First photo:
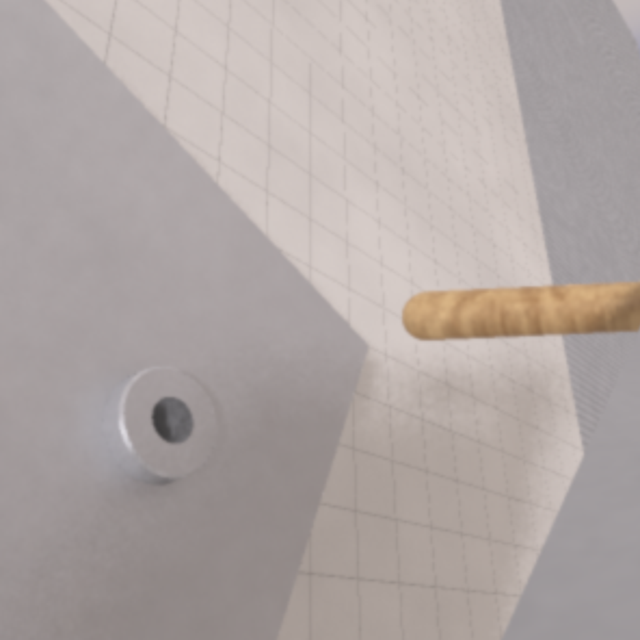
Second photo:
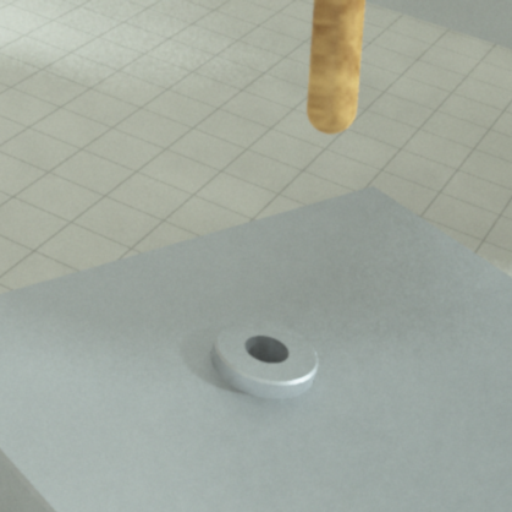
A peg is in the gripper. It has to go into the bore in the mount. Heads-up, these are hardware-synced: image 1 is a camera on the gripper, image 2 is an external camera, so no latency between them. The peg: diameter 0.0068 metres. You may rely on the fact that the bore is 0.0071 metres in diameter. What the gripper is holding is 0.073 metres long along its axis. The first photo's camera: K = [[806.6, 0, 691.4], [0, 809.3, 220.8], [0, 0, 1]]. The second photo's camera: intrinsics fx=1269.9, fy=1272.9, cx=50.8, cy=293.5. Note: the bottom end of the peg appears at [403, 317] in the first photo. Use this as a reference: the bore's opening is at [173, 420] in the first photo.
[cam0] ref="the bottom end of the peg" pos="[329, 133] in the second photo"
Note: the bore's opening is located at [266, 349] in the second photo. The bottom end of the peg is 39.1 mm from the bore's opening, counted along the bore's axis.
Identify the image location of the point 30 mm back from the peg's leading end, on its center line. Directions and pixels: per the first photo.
[618, 307]

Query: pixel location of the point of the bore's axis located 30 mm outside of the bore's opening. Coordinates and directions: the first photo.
[350, 348]

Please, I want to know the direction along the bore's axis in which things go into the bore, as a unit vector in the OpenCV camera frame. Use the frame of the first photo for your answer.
[-0.92, 0.37, 0.14]

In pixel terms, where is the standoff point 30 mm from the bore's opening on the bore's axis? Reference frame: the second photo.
[313, 185]

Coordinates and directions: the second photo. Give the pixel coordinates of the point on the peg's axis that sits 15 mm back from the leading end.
[337, 23]

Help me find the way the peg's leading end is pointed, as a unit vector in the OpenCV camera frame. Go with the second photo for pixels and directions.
[-0.01, 0.96, 0.27]

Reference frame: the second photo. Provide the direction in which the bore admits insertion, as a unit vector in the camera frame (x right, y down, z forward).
[-0.13, 0.81, 0.57]

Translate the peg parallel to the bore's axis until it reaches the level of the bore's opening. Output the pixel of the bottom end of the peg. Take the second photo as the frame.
[266, 354]

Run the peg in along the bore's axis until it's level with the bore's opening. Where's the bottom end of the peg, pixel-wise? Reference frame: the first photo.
[170, 411]

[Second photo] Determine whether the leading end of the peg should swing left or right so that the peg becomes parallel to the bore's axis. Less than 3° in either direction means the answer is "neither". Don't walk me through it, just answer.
left

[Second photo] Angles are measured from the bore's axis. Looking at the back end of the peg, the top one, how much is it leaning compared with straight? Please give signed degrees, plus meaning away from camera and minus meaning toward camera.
+17°

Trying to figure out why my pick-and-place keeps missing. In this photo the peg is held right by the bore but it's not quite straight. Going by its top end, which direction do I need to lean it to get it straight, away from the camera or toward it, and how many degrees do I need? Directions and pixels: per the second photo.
Toward the camera, 17°

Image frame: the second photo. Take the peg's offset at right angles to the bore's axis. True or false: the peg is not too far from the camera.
True

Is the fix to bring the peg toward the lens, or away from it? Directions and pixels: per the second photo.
Away from the lens, 1.2 mm.
